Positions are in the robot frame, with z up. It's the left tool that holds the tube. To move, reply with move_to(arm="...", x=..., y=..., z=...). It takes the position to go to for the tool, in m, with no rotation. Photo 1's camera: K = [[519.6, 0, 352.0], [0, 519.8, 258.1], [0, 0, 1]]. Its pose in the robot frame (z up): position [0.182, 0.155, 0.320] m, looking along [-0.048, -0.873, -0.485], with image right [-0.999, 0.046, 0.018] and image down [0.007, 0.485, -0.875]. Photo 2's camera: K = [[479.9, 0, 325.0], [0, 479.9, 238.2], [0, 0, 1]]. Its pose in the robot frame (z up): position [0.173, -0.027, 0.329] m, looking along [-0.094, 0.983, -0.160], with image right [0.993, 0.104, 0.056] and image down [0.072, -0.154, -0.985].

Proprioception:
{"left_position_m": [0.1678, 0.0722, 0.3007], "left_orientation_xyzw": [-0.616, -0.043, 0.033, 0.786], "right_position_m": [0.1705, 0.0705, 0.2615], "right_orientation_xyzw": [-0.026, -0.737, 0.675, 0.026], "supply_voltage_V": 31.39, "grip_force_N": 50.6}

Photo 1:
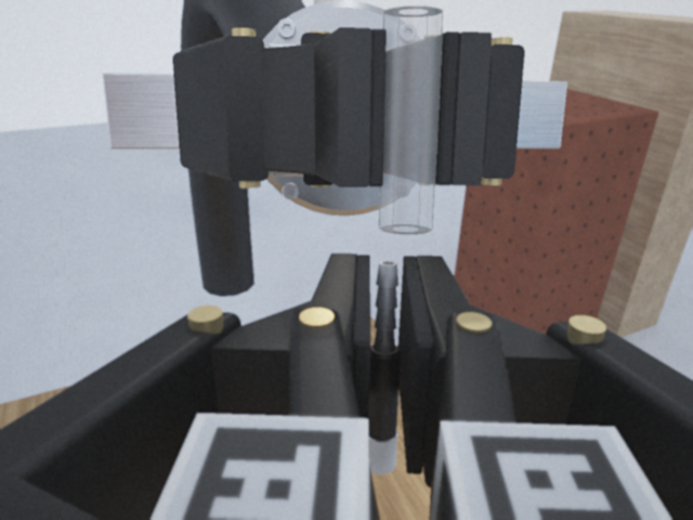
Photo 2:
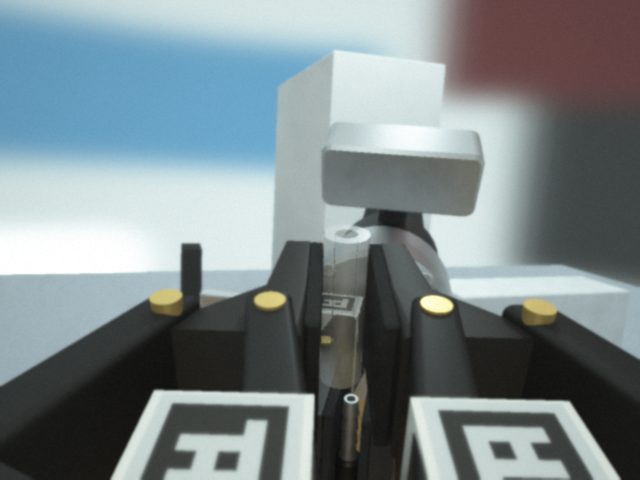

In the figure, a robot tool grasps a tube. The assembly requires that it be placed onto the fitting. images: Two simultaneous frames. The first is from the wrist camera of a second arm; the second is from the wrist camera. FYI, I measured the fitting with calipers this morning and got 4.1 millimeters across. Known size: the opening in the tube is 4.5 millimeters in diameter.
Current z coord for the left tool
0.3007
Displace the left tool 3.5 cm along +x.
move_to(arm="left", x=0.2028, y=0.0722, z=0.3007)
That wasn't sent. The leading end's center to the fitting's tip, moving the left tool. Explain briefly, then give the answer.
Now at [0.1678, 0.0722, 0.3007]
Move by [0.0029, 0.0014, -0.0059]
x: 0.1678 + 0.0029 = 0.1707
y: 0.0722 + 0.0014 = 0.0736
z: 0.3007 - 0.0059 = 0.2948
=> move_to(arm="left", x=0.1707, y=0.0736, z=0.2948)
